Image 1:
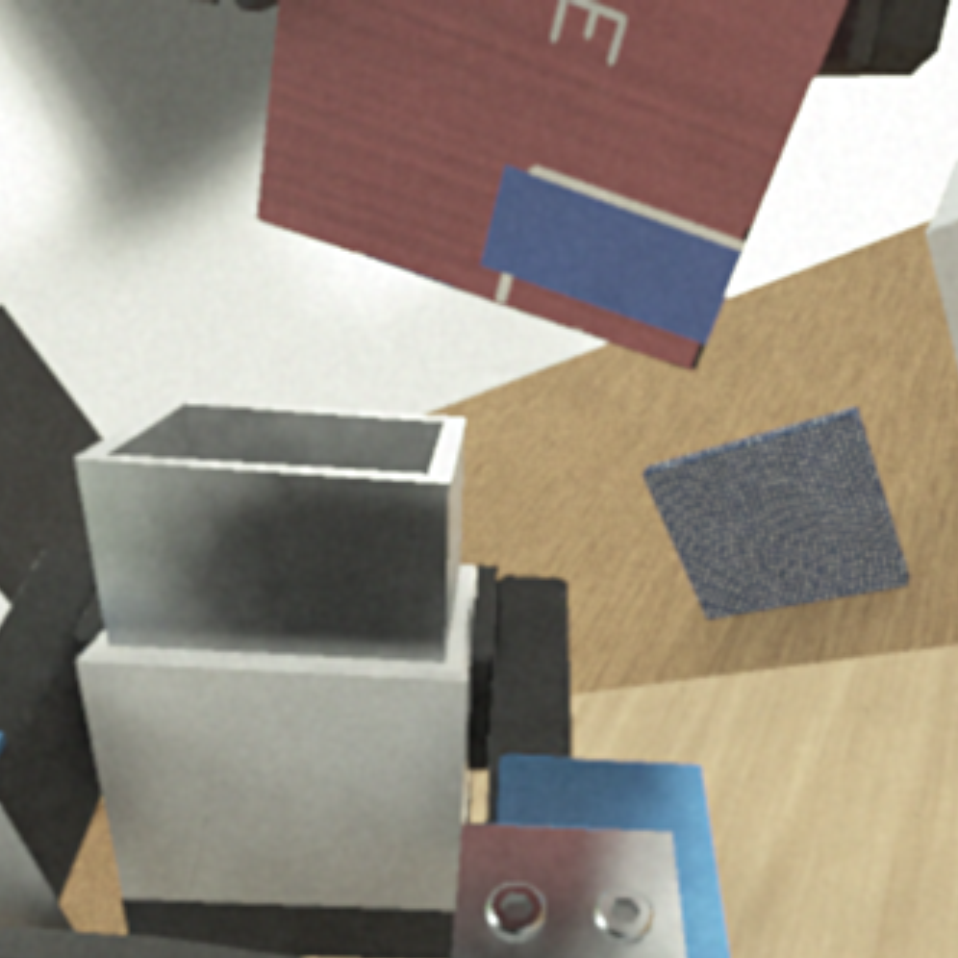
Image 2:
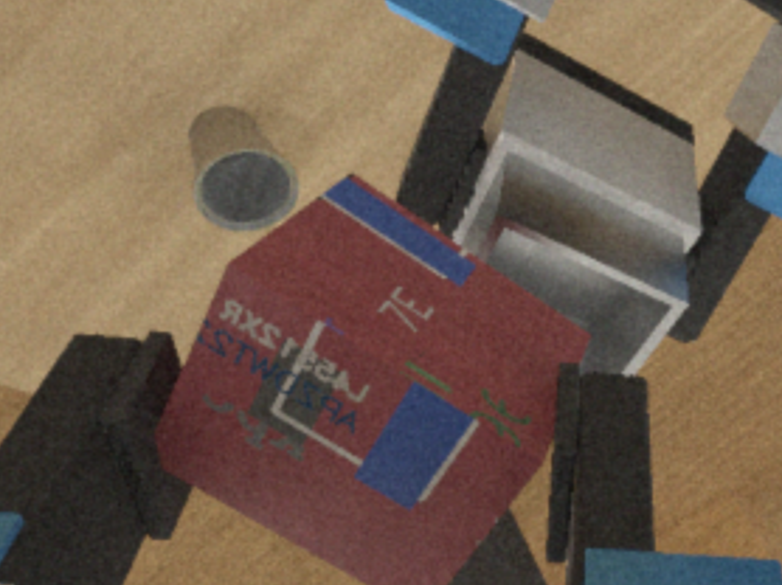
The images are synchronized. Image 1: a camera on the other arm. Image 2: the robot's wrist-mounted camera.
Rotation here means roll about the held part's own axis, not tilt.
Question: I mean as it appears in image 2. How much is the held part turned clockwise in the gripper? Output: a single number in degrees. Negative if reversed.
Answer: 28

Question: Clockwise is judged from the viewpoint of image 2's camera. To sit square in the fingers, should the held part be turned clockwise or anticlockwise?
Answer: Anticlockwise

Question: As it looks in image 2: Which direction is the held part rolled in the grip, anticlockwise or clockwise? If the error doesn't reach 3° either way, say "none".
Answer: Clockwise

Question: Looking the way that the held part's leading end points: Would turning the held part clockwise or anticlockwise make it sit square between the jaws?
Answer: Anticlockwise
